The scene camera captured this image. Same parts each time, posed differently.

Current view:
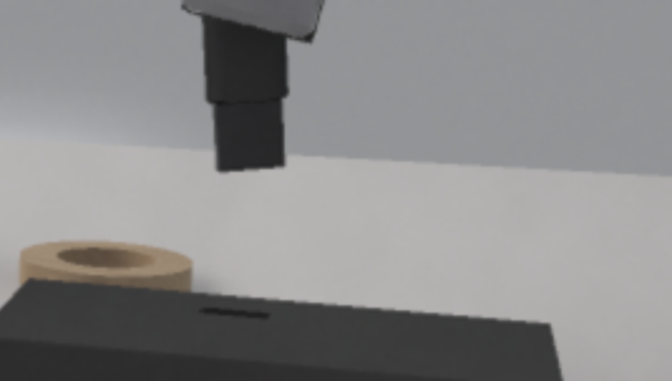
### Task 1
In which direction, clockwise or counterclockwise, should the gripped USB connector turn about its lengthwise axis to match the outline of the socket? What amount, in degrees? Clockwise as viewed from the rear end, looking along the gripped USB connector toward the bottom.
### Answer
15° clockwise
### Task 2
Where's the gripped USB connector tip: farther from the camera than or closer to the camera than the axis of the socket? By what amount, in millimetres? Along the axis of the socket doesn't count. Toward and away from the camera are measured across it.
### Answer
1.7 mm farther
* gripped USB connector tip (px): (250, 169)
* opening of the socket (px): (234, 313)
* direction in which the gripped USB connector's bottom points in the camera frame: [0.08, 0.96, 0.28]

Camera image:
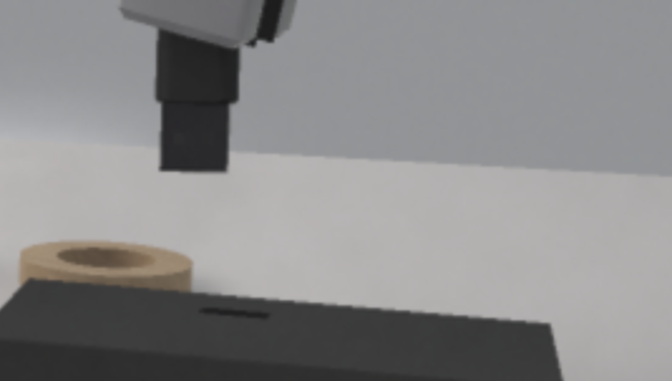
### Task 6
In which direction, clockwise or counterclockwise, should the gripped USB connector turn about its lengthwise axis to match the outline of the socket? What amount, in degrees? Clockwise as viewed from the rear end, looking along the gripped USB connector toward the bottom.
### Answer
0°
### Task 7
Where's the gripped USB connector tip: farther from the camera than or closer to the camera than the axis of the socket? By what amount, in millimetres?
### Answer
1.6 mm closer
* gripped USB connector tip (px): (193, 172)
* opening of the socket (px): (234, 313)
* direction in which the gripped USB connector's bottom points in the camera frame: [-0.02, 0.98, 0.20]
